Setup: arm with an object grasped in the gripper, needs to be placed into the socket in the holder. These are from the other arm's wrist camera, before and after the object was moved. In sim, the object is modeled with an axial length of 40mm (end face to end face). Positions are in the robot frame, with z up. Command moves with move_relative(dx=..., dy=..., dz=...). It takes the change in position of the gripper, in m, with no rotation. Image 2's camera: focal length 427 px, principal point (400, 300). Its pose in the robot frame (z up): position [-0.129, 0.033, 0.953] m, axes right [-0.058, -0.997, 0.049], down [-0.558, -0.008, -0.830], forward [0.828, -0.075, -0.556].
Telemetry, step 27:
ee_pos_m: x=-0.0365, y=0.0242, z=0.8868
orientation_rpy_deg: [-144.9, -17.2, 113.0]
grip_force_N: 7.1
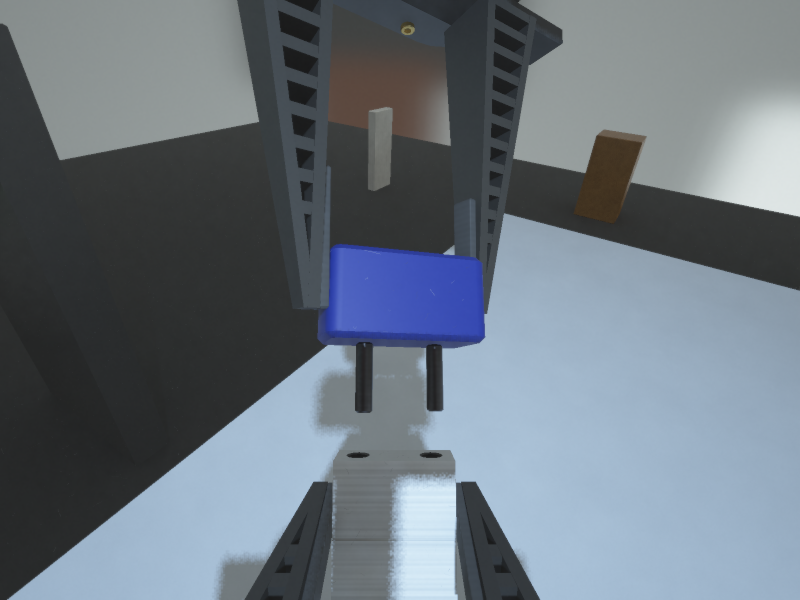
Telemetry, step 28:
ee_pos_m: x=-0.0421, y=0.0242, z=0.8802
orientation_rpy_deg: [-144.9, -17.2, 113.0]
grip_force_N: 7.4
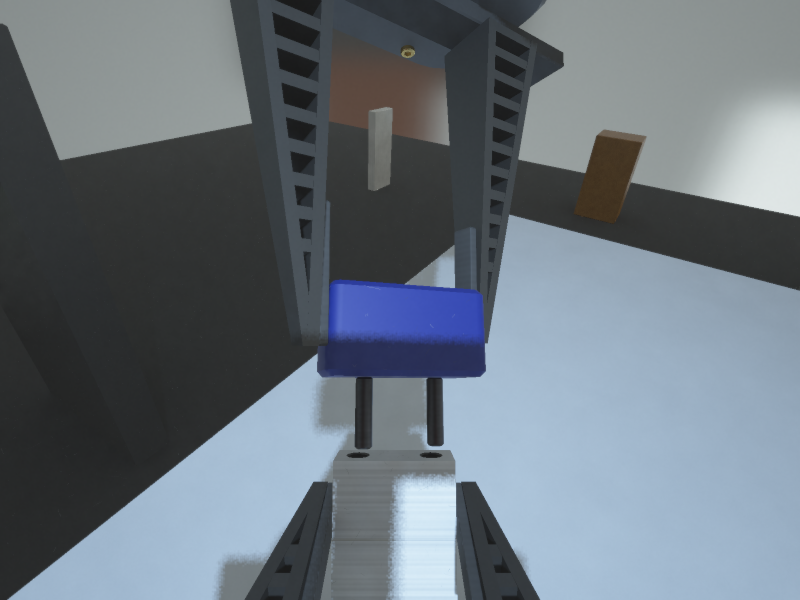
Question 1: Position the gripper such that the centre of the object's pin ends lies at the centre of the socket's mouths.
move_relative(dx=0.0017, dy=0.0011, dz=-0.0055)
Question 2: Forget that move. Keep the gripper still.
move_relative(dx=0.0000, dy=0.0000, dz=0.0000)
